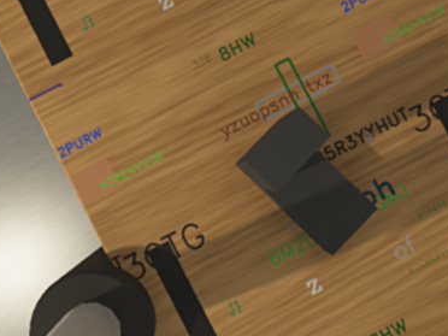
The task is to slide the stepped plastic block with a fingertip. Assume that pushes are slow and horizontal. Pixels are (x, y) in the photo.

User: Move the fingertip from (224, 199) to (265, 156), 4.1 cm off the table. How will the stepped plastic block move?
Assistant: It slides, and turns clockwise by about 20° (seen from above).
